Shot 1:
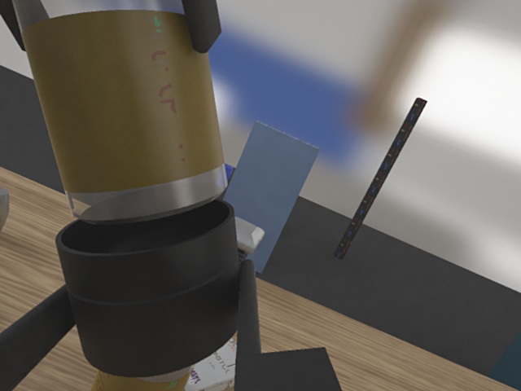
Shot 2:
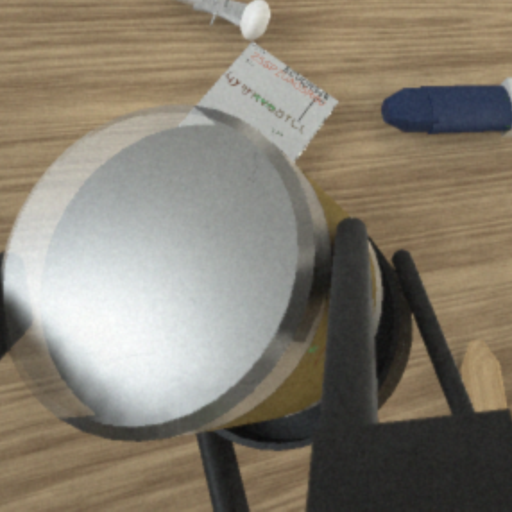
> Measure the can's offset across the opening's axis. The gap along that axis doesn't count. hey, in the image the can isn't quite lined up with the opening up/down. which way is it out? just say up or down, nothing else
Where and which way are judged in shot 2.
up
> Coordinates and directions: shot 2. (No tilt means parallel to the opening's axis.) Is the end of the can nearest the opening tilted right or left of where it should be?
right
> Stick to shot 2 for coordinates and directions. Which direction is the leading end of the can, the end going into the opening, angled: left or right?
right
